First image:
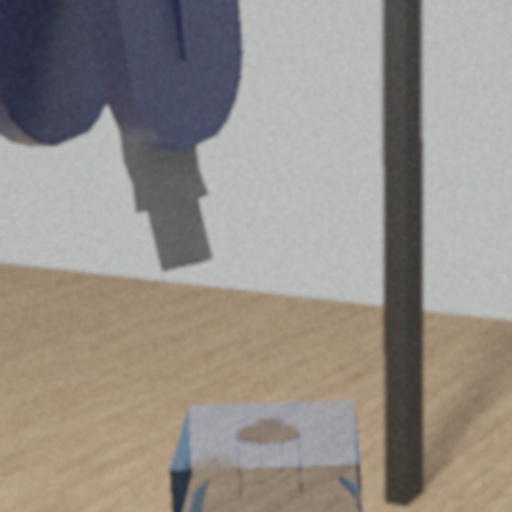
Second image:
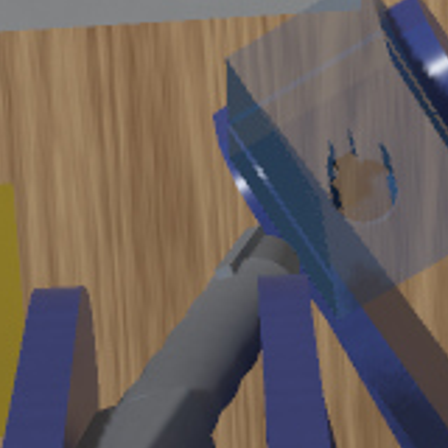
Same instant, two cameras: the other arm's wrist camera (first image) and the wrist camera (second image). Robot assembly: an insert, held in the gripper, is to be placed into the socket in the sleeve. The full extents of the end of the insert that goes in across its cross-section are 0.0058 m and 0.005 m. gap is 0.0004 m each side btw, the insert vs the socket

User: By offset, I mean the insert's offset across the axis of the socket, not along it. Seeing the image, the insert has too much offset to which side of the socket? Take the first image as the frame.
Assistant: The left

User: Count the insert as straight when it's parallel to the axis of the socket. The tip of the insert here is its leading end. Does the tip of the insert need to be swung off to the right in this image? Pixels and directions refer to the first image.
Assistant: No.

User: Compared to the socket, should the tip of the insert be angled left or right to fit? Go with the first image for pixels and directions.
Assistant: Left.

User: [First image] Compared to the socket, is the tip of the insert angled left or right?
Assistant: Right.

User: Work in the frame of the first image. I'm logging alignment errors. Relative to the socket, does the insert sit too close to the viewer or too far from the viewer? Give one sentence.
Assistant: It sits too far from the viewer.

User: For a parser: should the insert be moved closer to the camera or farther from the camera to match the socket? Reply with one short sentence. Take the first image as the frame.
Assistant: It should be moved closer to the camera.

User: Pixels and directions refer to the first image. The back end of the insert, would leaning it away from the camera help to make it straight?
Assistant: No
